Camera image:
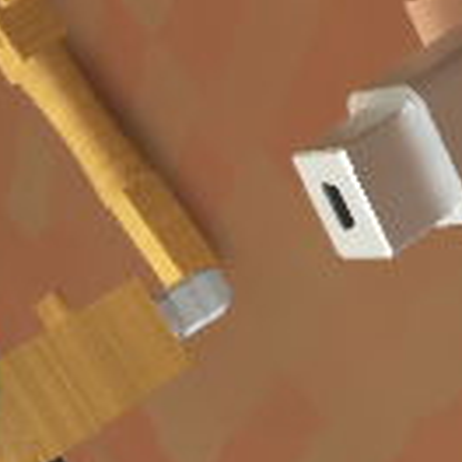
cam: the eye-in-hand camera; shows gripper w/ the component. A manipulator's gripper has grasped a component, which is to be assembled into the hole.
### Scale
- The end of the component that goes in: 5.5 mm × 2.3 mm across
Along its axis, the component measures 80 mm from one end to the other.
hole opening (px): (339, 206)
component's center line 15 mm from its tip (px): (109, 354)
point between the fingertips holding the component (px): (0, 412)
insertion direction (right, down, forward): [0.79, -0.55, 0.27]
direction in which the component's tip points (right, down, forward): [0.79, -0.52, 0.32]
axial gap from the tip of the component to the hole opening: 21.1 mm
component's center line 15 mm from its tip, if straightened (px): (109, 359)
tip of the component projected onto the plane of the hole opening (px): (367, 182)
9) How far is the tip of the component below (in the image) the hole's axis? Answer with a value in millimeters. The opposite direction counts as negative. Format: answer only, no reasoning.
-0.4
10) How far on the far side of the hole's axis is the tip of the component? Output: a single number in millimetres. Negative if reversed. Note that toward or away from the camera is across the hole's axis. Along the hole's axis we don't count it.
-8.2
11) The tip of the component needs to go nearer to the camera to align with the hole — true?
no
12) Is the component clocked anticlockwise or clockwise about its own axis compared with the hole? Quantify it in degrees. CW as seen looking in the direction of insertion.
Unclear from this view: somewhere between 12° clockwise and 20° anticlockwise. I'd look again from closer, or from another side.
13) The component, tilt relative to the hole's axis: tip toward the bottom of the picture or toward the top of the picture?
down
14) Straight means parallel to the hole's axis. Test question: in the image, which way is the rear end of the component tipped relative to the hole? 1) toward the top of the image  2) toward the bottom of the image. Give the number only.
1
